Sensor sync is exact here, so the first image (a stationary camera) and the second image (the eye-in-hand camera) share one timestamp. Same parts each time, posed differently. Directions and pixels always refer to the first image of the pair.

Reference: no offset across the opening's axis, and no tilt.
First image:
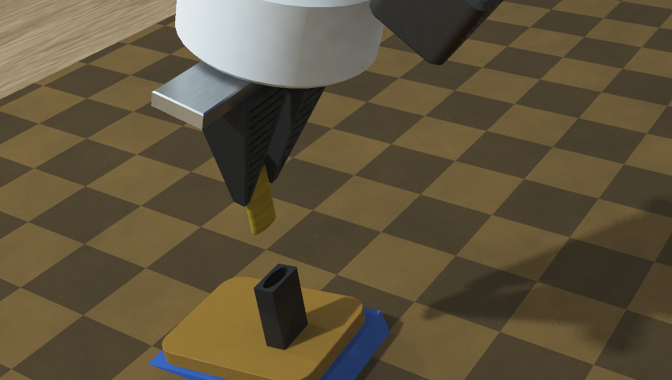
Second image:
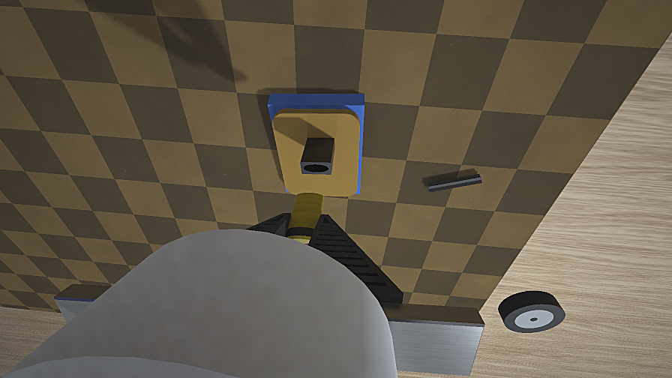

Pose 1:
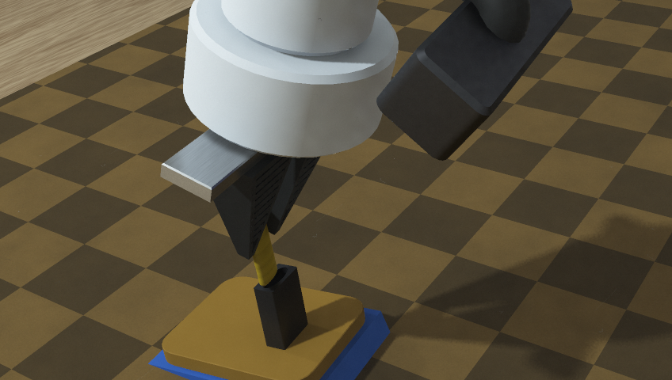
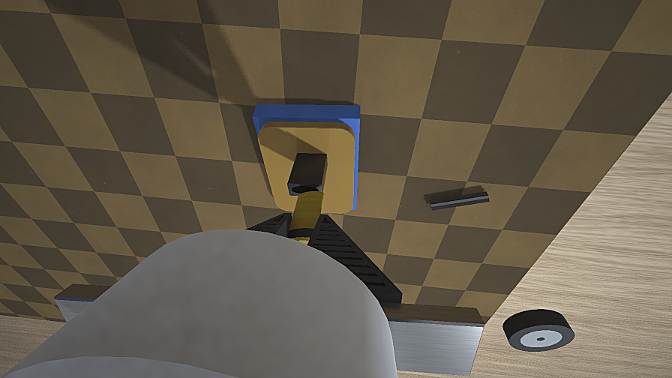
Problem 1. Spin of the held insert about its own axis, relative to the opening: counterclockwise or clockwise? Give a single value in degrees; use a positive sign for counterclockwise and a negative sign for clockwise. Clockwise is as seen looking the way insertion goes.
15
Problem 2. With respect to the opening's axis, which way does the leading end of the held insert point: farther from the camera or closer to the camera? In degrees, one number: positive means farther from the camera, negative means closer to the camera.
-3
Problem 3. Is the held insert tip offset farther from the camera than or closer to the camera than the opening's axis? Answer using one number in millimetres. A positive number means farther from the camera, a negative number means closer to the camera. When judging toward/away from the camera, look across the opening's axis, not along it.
-3
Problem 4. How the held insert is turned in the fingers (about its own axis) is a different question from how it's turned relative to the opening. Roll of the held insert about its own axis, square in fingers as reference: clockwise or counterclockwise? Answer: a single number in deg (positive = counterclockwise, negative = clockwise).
15
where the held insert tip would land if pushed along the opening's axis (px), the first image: (270, 283)
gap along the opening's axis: 3 mm
